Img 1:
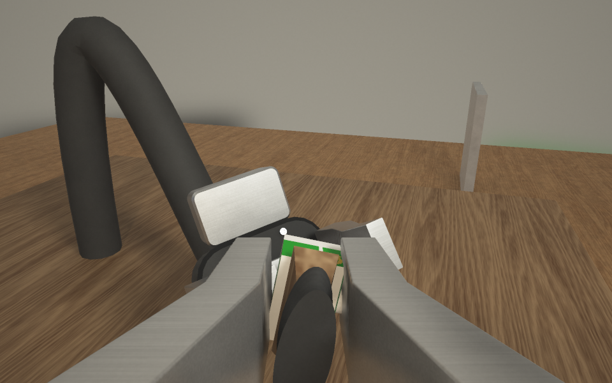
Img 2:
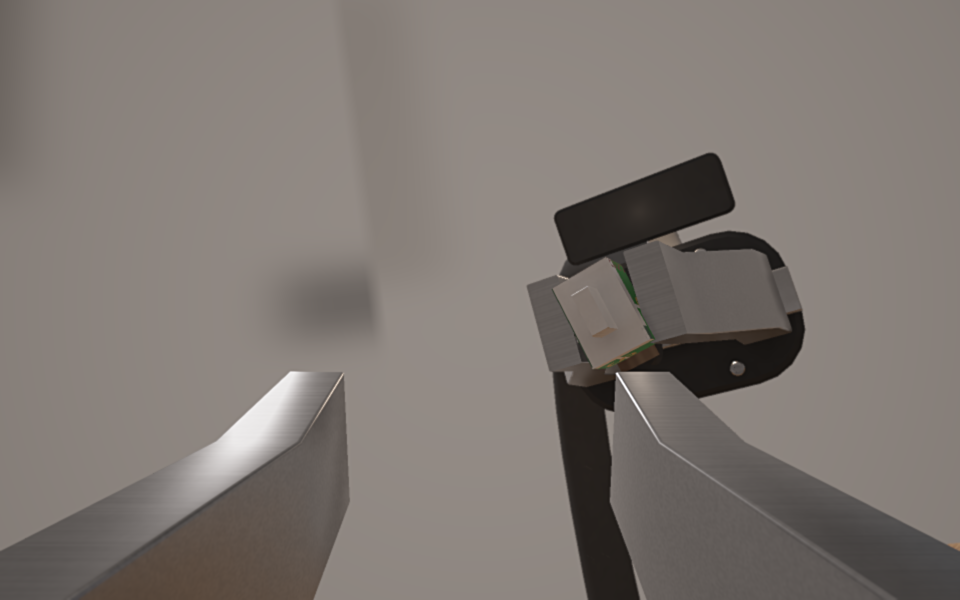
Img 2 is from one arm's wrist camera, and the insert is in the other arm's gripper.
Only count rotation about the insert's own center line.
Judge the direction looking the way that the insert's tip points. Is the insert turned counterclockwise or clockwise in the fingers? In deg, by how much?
12° clockwise
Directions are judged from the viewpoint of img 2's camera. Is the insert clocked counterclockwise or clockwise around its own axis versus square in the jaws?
Counterclockwise
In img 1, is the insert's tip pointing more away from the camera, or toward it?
Away
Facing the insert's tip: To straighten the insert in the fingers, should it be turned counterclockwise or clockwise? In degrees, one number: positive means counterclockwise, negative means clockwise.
-12
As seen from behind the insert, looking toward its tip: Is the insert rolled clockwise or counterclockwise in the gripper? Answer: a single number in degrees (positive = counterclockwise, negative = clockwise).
-12
